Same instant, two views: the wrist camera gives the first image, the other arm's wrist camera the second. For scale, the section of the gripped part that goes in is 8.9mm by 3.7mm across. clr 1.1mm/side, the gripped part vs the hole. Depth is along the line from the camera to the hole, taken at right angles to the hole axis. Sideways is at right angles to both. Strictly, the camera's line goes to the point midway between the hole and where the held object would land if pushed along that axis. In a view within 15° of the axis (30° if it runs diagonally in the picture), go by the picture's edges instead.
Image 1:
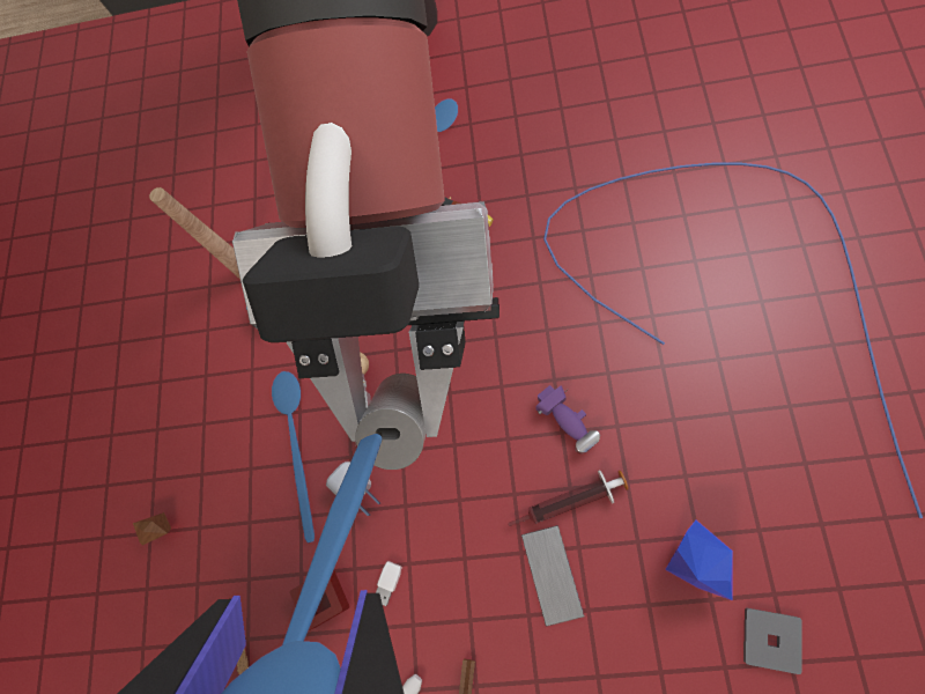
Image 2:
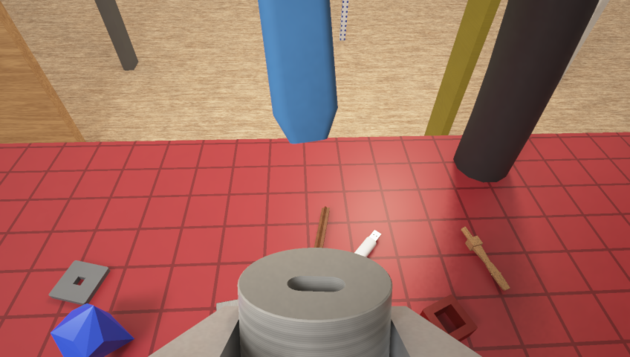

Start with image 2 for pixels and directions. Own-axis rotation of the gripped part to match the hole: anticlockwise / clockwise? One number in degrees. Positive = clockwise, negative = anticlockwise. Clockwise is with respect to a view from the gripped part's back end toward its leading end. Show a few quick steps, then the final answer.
Across its leading end, its midline runs from (290, 143) to (327, 137)
Matched to the hole, that would run from (289, 141) to (327, 138)
So it's rolled about 16° anticlockwise
=> 16
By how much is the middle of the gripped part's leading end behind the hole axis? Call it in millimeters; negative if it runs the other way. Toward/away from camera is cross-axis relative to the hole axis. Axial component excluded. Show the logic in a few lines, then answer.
Image 2: leading end at (308, 140), hole at (316, 283)
Image 1: leading end at (372, 437), hole at (387, 433)
Let g be the gap along the axis, d the offset away from image 2's camera, and s the offset to the right in image 2
s ≈ -1.2 mm
In image 2 it looks 18.9 mm out along the axis: 0.89 g + 0.46 d = 18.9
In image 1 it looks 3.5 mm out along the axis: 0.49 g + 0.77 d + 0.41 s = 3.5
Solving: g = 27.7 mm, d = -12.4 mm
=> -12.4
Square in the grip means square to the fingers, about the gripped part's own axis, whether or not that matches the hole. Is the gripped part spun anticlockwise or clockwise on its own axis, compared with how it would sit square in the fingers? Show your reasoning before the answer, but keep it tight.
Across its leading end, its midline runs from (290, 143) to (327, 137)
Square in the fingers, that would run from (289, 141) to (327, 138)
So it's rolled about 16° anticlockwise
=> anticlockwise
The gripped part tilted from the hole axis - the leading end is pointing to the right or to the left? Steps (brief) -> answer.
Leading end at (308, 140)
10 mm back along its center line: (300, 64)
If it were straight, that would be at (308, 64)
The difference has a component of 7.5 px to the left
At about 7.63 px/mm, that's 7.5 / 7.63 = 1.0 mm
Its back end leans asin(1.0 / 10) = 6° that way, so its leading end points to the right
=> right
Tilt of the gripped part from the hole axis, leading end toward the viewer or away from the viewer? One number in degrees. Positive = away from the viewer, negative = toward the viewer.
7
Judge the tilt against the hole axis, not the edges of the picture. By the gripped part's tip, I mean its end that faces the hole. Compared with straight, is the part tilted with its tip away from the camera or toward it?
It's tilted with its tip away from the camera.
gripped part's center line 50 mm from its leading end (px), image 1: (349, 495)
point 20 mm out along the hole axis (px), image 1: (378, 456)
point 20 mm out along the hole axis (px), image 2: (316, 179)
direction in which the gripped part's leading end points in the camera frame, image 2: [0.10, 0.95, 0.31]
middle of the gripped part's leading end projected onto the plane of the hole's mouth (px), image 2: (309, 323)
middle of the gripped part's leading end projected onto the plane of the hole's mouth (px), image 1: (386, 406)
